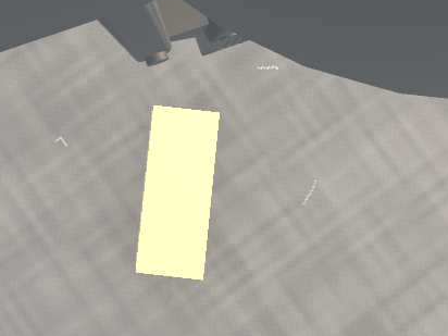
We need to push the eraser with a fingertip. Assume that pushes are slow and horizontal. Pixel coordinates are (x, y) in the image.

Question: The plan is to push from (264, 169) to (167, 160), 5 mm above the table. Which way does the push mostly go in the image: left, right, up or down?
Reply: left

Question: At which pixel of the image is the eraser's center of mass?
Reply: (176, 191)

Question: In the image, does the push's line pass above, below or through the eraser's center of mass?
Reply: Above it

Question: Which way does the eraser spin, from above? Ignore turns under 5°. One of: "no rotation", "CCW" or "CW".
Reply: CCW
